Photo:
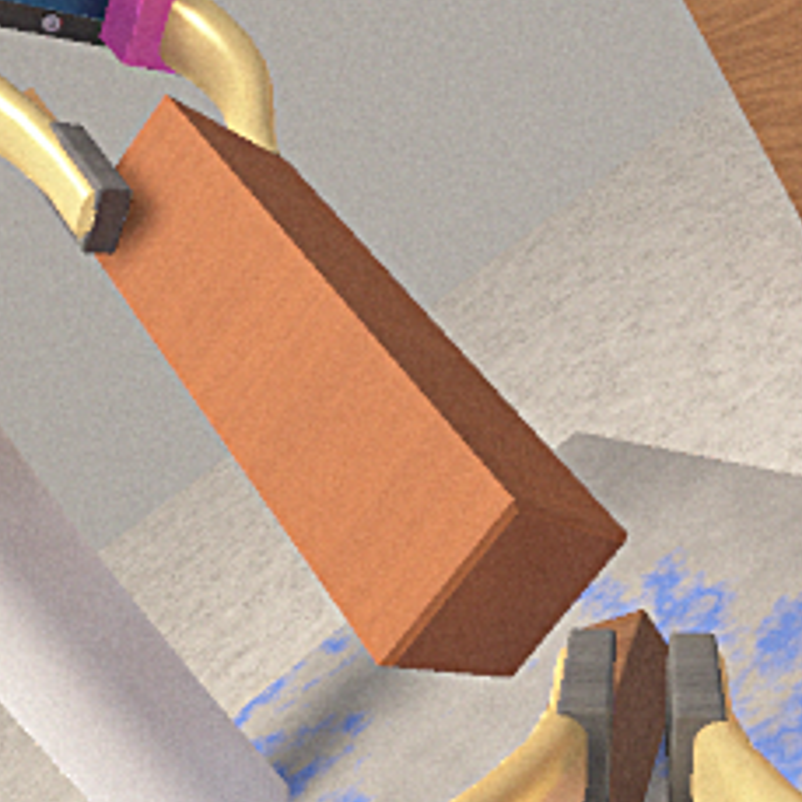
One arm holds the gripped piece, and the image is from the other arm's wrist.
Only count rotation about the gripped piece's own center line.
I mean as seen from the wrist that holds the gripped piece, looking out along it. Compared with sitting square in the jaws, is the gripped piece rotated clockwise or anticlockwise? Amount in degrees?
18.6° anticlockwise
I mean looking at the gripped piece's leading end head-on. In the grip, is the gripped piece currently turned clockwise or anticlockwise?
Clockwise
